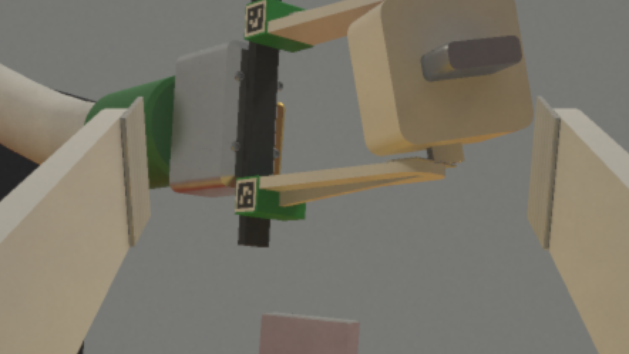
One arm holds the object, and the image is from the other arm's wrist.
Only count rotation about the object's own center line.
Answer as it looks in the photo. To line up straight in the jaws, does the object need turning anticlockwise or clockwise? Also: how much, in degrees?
13° clockwise
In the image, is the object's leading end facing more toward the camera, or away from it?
toward
